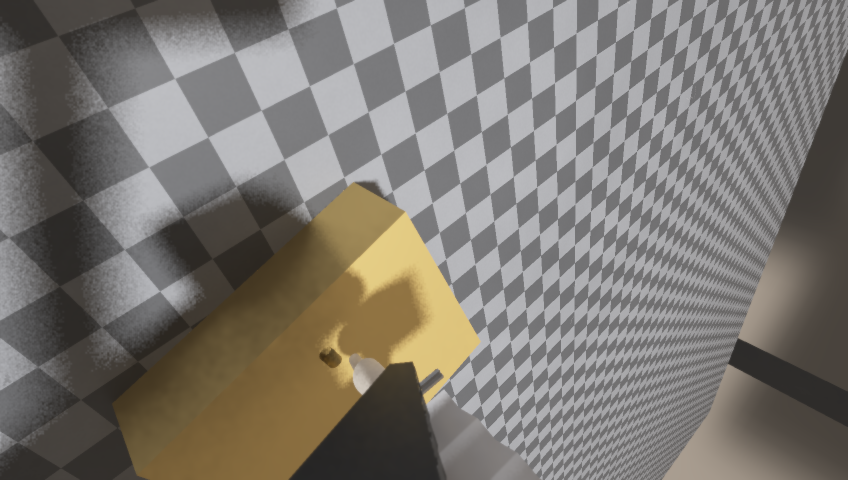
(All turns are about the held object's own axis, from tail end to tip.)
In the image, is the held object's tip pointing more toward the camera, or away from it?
away
